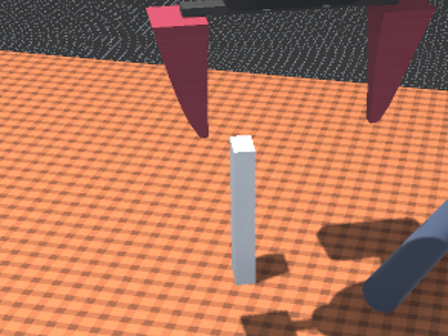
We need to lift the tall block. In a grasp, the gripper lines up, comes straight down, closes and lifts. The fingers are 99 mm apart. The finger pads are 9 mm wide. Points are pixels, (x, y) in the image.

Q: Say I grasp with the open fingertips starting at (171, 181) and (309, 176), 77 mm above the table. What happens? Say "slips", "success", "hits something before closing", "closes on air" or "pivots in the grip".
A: success
